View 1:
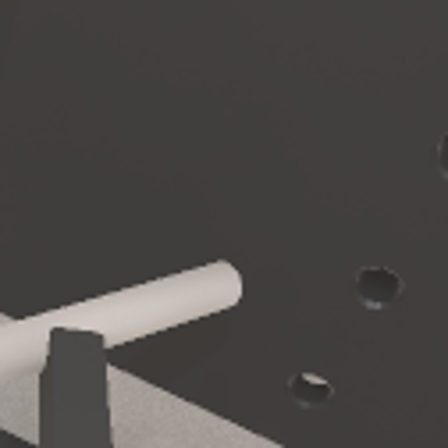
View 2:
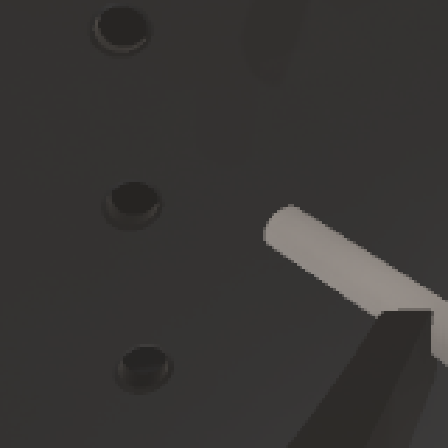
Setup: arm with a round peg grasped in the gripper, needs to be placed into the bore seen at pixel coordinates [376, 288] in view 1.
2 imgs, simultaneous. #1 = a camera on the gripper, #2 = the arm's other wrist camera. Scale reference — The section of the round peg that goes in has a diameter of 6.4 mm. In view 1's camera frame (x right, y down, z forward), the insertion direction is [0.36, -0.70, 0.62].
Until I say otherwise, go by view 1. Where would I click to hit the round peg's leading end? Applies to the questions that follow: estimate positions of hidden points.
(228, 283)

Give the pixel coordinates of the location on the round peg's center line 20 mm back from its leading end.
(125, 315)

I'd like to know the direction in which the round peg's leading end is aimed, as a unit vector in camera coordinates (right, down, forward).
[0.73, -0.26, 0.64]

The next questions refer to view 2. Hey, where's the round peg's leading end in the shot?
(280, 224)

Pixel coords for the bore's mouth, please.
(132, 204)

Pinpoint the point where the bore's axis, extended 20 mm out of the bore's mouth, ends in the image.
(118, 254)

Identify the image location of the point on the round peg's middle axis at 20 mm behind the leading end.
(368, 281)

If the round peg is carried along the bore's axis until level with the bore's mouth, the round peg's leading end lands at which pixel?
(276, 196)

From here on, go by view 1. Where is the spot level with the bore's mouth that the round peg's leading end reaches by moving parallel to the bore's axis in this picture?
(254, 225)

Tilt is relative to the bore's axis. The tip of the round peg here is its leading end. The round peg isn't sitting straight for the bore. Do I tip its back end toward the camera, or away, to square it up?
Away

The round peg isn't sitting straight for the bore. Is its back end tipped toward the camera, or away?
Toward

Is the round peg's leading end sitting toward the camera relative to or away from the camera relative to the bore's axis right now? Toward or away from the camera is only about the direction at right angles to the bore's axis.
toward

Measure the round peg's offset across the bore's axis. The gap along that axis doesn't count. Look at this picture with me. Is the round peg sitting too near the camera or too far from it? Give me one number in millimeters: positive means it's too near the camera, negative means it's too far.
+3.2 mm

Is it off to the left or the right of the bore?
left

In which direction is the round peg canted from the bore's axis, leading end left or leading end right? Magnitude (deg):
30° right

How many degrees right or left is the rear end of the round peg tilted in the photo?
30° left.
